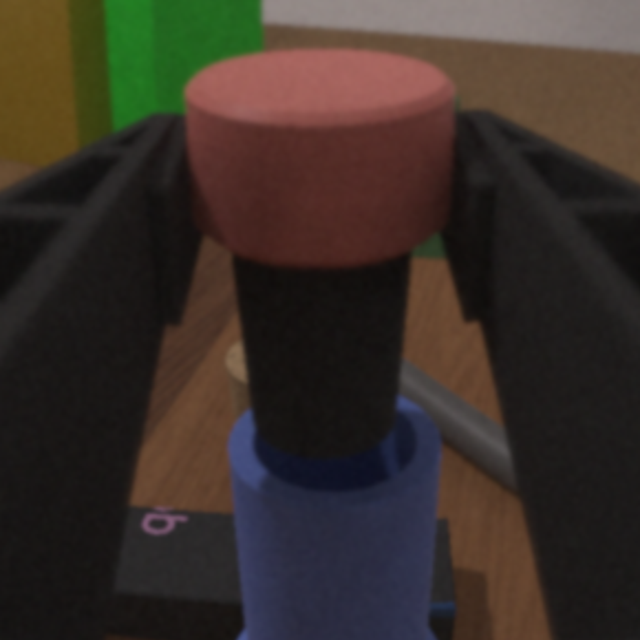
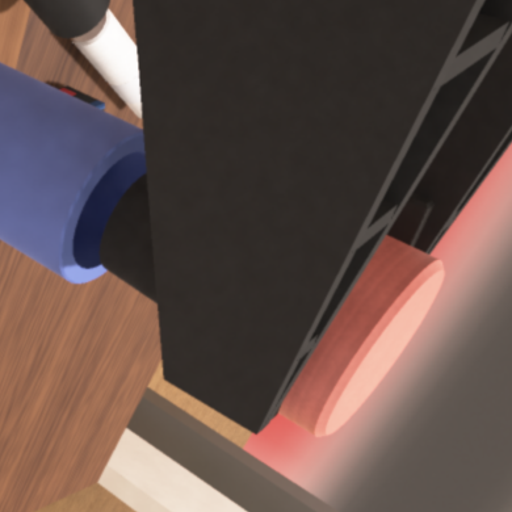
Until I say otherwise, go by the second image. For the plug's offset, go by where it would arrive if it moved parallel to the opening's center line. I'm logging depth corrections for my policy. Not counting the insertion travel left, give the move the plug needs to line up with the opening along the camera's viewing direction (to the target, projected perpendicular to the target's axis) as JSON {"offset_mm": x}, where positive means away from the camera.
{"offset_mm": -1.4}
